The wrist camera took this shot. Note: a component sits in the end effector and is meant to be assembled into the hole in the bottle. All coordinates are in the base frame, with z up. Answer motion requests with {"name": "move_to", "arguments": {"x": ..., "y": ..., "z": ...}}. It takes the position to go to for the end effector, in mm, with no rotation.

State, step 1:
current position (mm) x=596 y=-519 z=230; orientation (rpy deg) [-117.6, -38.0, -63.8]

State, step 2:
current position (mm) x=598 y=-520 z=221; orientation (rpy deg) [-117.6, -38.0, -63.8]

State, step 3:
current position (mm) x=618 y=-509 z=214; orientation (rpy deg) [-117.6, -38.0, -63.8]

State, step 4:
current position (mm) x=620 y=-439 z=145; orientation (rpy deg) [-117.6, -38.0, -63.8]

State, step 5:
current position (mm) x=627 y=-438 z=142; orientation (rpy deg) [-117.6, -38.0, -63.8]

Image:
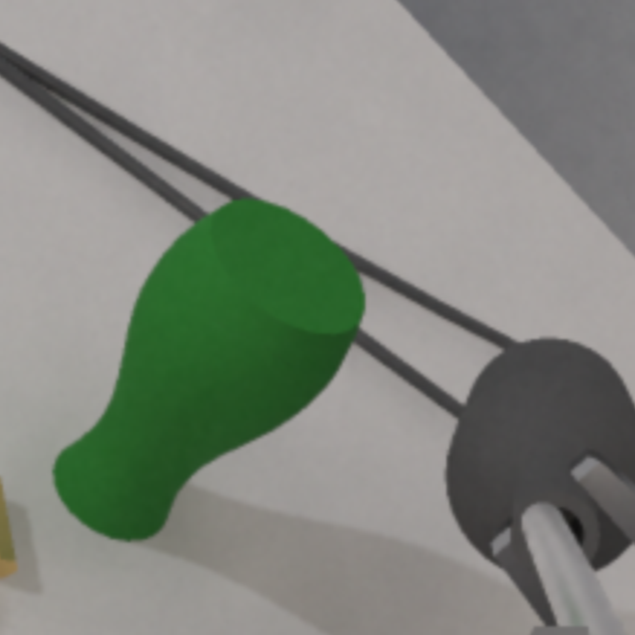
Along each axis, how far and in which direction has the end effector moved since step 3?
x=9 y=71 z=-72

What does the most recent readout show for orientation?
[-117.6, -38.0, -63.8]
